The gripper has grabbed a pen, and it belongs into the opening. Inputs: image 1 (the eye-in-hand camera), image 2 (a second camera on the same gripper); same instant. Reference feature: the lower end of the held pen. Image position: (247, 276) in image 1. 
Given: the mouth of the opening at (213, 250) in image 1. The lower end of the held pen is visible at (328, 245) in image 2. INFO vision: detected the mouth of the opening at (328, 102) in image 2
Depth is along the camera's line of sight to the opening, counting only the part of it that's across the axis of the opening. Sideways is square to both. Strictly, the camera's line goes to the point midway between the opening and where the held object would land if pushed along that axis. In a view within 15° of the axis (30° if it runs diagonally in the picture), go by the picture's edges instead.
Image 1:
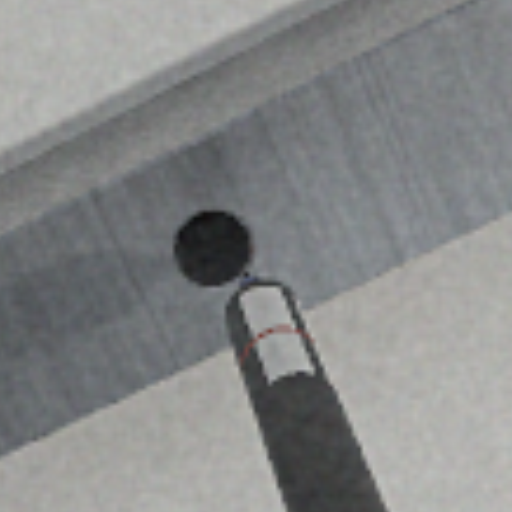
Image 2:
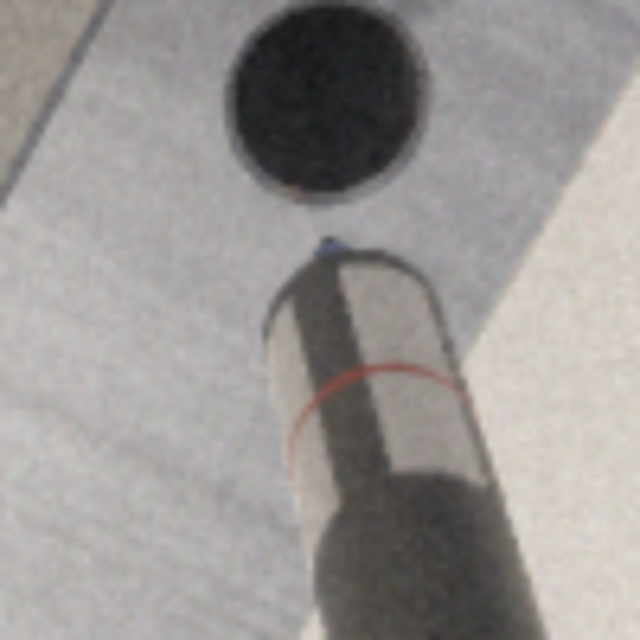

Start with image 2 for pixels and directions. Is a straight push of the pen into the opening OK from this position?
Not yet. Move the pen 2.0 mm right and 1.7 mm towards the camera. Then guide it straight in.
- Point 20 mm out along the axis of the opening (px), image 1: (229, 311)
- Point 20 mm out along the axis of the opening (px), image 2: (380, 240)
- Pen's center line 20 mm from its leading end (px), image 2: (372, 407)
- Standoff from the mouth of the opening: 12.8 mm
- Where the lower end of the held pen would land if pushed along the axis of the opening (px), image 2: (297, 156)
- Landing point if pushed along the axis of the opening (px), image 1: (235, 239)
